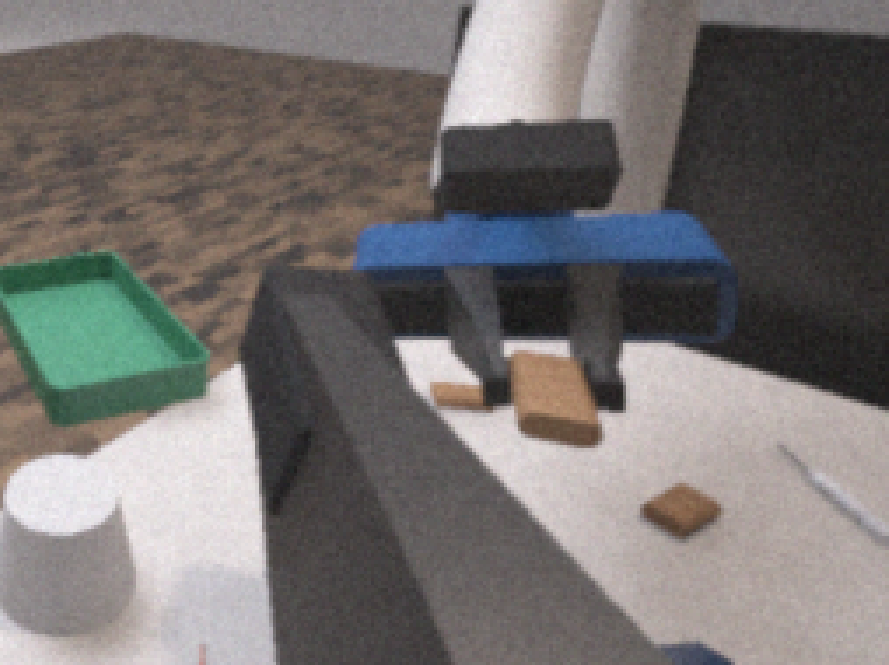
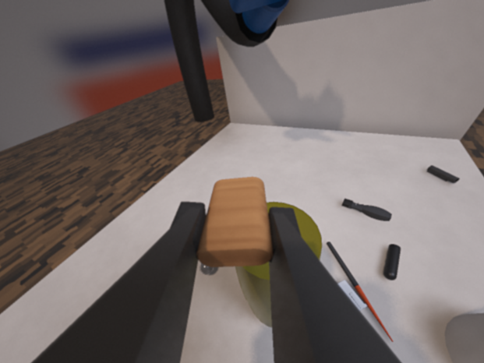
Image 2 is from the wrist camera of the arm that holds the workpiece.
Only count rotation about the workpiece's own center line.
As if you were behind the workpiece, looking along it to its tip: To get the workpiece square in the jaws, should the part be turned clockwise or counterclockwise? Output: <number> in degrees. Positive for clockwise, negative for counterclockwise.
+11

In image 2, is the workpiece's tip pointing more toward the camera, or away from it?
away
